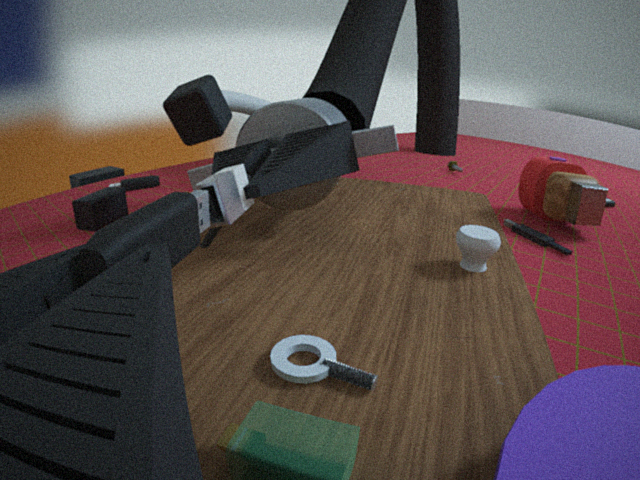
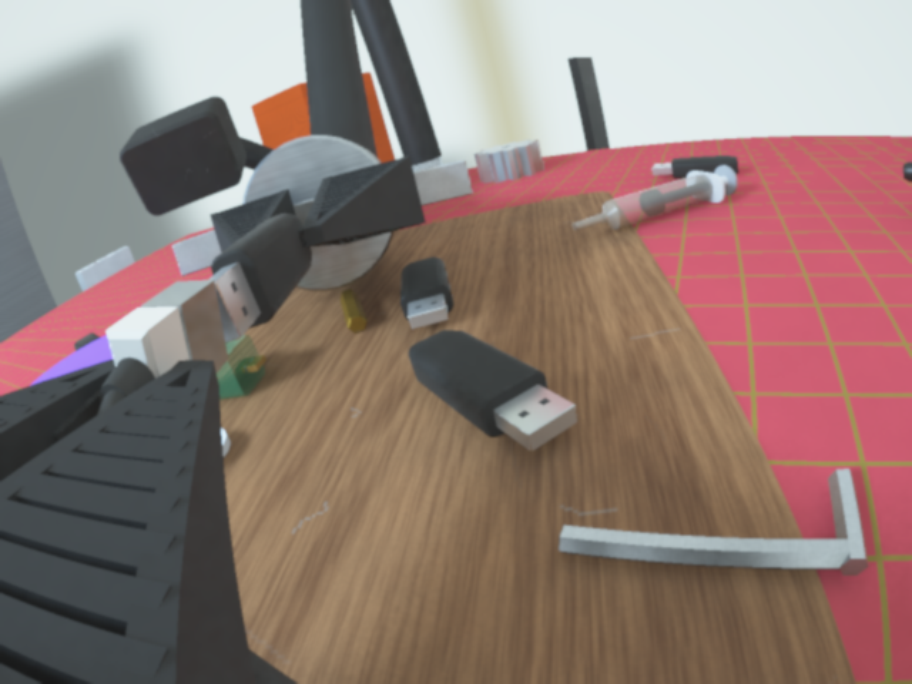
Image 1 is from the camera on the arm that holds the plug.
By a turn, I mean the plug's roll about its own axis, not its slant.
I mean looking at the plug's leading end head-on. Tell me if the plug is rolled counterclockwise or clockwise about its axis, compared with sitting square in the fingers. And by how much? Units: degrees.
4° counterclockwise
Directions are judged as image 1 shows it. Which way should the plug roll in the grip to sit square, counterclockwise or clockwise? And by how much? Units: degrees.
4° counterclockwise
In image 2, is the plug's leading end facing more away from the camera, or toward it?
toward
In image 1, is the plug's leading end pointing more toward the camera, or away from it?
away
